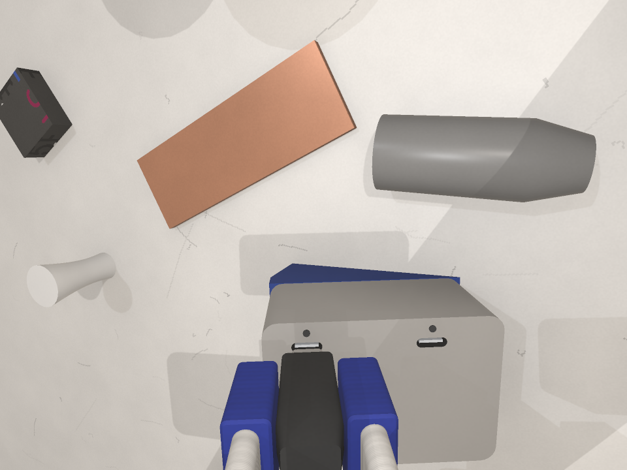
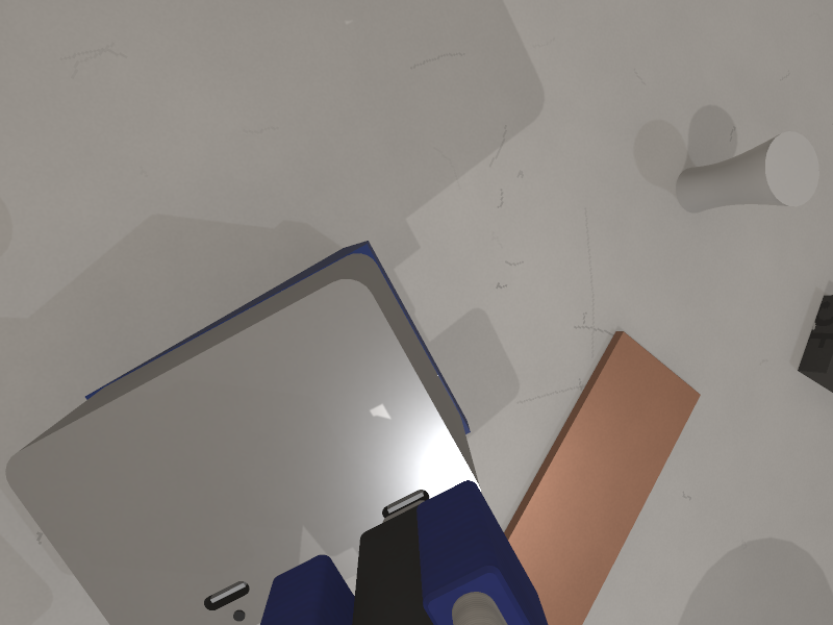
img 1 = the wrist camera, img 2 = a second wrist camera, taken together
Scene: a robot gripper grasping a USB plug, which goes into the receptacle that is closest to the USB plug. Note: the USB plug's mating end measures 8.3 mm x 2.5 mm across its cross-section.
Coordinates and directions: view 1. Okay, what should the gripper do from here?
It's lined up and straight, so guide it straight in.
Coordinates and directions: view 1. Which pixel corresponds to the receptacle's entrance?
(306, 347)
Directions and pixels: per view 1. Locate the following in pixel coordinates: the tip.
(307, 352)
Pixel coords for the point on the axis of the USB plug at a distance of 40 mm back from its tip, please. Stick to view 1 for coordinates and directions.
(310, 462)
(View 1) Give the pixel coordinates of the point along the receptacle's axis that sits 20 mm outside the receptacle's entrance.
(308, 388)
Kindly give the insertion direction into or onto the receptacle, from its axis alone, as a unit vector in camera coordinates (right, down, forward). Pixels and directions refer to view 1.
[-0.03, -0.20, 0.98]
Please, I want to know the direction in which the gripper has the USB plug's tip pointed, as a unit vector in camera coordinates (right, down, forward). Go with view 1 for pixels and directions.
[-0.03, -0.20, 0.98]
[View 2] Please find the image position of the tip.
(405, 514)
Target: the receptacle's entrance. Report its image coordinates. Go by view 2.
(405, 505)
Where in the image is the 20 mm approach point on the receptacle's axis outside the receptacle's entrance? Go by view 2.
(408, 573)
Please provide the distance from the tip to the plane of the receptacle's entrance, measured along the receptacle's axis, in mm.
3.2 mm
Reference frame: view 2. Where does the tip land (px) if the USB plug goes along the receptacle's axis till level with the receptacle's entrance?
(405, 505)
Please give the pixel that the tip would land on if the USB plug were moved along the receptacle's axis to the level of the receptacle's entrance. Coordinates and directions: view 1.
(307, 347)
